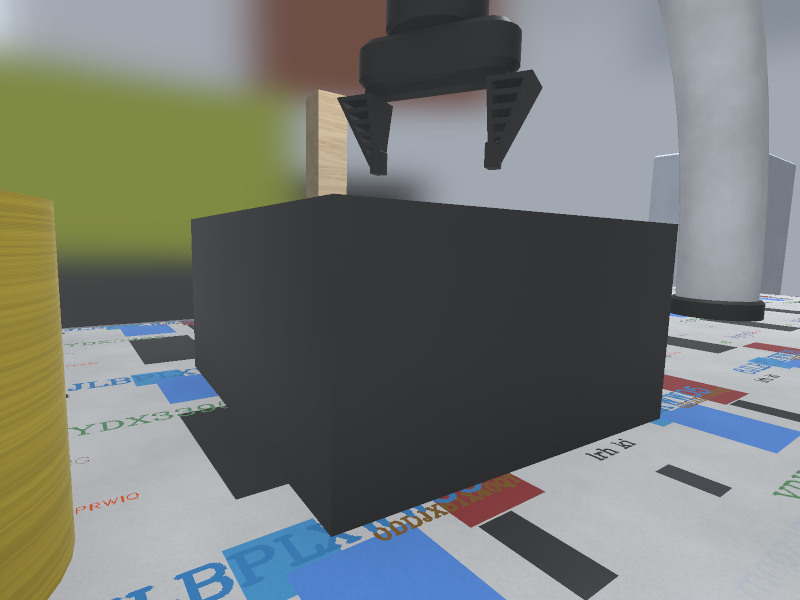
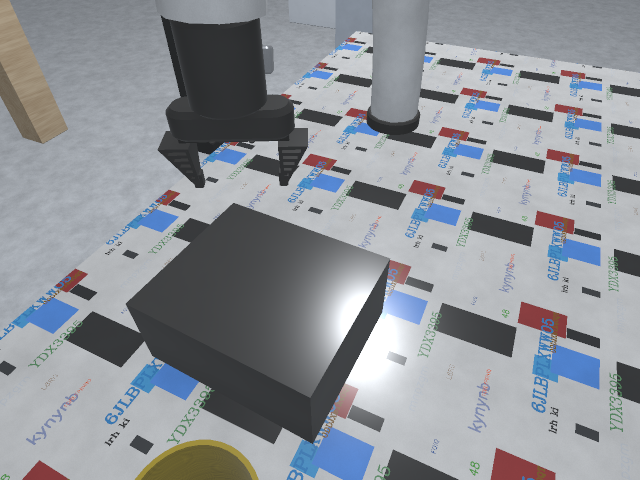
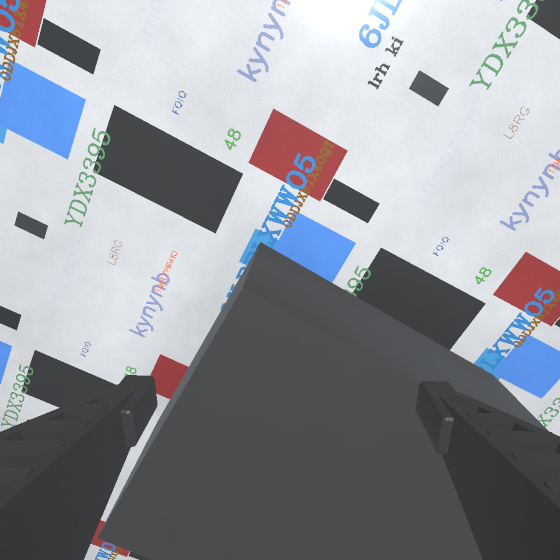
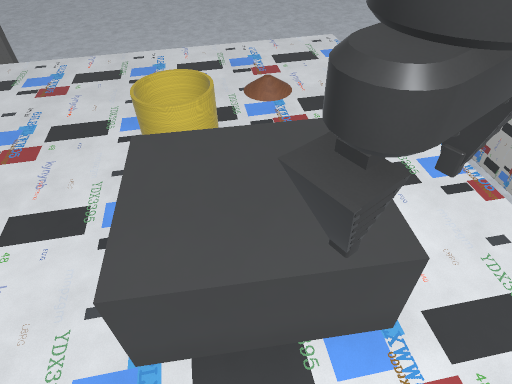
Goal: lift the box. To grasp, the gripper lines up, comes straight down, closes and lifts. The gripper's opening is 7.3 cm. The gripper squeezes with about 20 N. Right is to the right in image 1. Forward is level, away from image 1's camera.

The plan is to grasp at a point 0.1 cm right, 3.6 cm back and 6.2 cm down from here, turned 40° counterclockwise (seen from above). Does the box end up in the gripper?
No.
